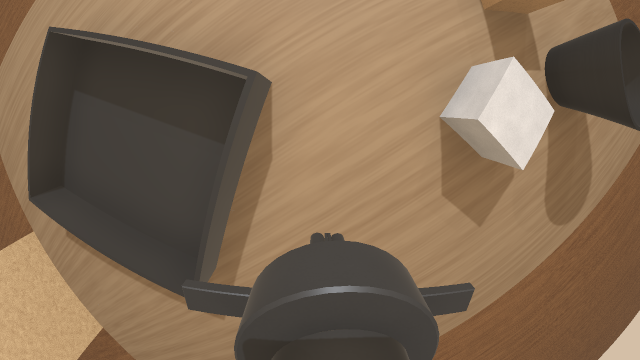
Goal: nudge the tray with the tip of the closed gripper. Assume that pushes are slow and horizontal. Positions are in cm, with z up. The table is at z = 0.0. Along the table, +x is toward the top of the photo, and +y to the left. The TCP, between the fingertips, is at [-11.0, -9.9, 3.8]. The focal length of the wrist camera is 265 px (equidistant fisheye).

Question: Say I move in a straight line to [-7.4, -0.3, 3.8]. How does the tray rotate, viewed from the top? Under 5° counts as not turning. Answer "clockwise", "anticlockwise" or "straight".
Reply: straight

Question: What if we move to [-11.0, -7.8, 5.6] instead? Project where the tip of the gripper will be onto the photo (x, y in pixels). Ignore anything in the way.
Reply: [289, 254]

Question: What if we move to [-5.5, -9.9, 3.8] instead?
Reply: [327, 149]
